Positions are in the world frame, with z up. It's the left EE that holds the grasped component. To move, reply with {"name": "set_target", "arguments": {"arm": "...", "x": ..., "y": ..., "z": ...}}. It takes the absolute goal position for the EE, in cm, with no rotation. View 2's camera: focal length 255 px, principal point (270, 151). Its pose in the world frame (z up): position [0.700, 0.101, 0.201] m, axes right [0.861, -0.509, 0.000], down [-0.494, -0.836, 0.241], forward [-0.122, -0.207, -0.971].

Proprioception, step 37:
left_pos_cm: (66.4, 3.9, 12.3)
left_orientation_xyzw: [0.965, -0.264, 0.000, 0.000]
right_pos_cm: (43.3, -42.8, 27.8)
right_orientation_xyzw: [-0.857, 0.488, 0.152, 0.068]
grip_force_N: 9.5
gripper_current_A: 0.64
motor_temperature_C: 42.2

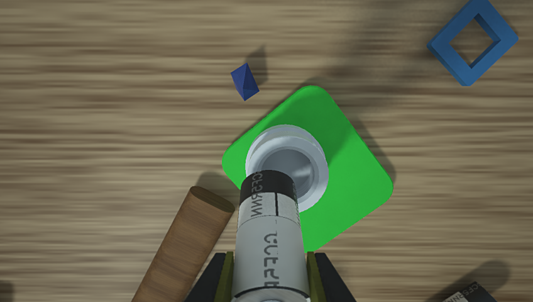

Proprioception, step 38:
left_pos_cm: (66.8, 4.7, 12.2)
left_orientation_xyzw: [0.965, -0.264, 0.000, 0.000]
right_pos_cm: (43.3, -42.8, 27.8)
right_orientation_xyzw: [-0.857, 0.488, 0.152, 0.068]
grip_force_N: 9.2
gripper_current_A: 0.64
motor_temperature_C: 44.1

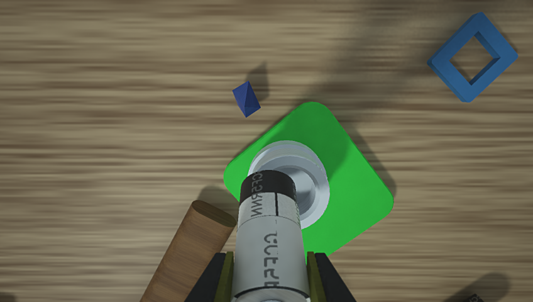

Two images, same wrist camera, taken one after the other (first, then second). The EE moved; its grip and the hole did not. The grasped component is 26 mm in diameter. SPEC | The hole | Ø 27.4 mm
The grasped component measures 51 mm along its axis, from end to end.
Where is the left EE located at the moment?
(66.8, 4.7, 12.2)
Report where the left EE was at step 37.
(66.4, 3.9, 12.3)
